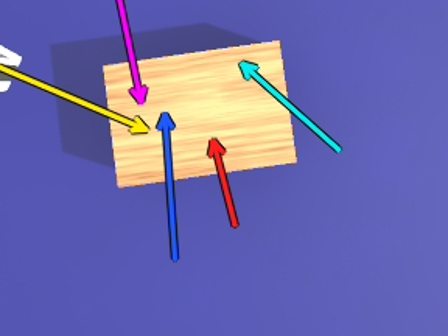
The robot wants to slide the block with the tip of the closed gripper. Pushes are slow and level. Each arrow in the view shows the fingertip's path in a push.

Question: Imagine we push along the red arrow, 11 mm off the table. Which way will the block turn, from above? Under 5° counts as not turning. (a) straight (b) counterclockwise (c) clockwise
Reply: a

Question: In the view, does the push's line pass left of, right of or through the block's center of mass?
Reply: Through it

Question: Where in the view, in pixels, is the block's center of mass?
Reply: (204, 112)

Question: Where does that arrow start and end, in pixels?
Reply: From (234, 224) to (213, 141)
